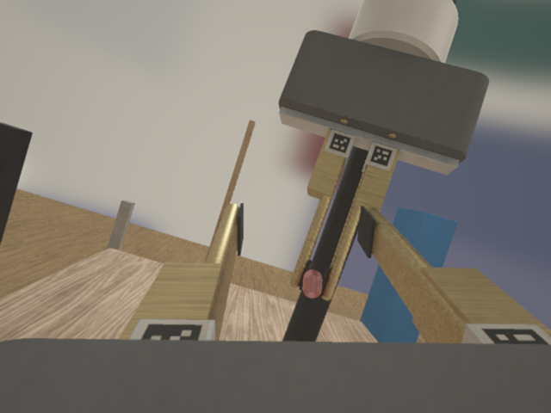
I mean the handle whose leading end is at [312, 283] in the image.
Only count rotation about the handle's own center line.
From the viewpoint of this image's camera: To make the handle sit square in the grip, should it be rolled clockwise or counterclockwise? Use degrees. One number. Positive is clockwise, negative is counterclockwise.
16.8
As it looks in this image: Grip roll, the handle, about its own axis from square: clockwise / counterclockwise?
Counterclockwise
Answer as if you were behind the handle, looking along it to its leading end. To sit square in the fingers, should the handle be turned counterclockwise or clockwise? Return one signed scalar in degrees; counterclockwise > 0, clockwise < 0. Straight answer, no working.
16.8
